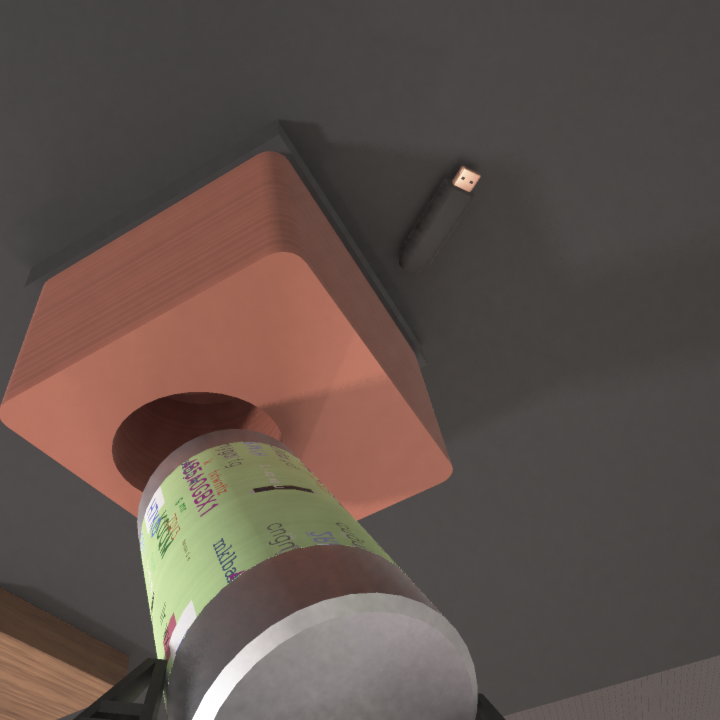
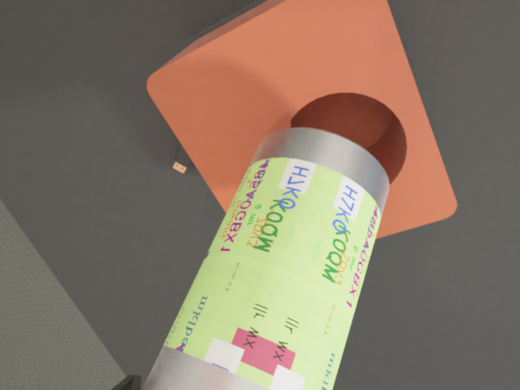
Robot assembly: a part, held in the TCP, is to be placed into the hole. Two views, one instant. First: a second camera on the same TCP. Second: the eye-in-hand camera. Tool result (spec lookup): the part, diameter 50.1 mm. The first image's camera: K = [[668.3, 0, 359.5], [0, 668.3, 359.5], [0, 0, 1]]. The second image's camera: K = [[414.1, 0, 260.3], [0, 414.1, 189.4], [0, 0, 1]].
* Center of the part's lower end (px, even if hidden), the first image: (227, 510)
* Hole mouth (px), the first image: (200, 452)
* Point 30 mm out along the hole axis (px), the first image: (197, 534)
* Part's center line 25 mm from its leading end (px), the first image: (246, 548)
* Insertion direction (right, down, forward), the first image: [-0.15, -0.65, 0.75]
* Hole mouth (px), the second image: (342, 152)
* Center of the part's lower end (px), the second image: (322, 168)
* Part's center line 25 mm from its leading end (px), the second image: (300, 225)
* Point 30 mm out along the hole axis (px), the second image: (343, 189)
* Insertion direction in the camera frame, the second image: [0.15, -0.52, 0.84]
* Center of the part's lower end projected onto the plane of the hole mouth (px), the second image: (323, 144)
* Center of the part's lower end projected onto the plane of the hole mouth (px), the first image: (227, 456)

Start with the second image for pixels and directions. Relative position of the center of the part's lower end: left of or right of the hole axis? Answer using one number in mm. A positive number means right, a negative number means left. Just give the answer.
-8

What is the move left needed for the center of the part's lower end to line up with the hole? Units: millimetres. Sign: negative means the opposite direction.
-8

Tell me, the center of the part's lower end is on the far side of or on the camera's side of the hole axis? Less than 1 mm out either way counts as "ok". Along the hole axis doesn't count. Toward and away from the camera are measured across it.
Camera's side

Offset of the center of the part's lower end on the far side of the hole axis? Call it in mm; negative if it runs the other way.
-4

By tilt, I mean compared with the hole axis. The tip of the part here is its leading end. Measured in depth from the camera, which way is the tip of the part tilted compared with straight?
Toward the camera

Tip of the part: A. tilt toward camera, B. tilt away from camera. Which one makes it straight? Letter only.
B

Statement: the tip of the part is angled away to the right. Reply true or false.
true

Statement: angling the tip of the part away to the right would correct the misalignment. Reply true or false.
false
